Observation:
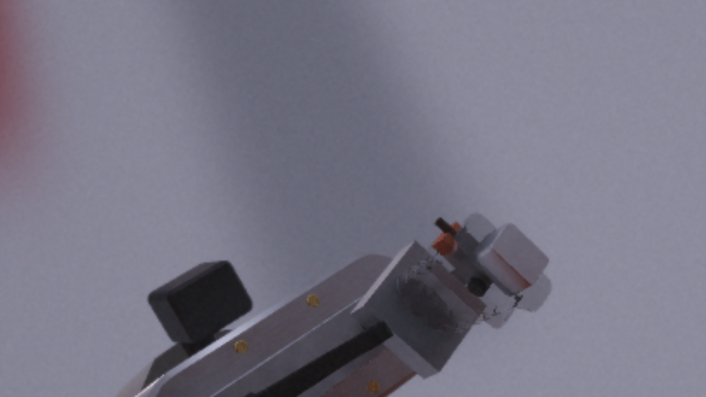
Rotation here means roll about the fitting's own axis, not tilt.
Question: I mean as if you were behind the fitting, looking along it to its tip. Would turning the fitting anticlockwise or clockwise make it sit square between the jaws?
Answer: anticlockwise
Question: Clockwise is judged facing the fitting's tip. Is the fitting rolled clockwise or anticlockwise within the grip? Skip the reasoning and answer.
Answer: anticlockwise
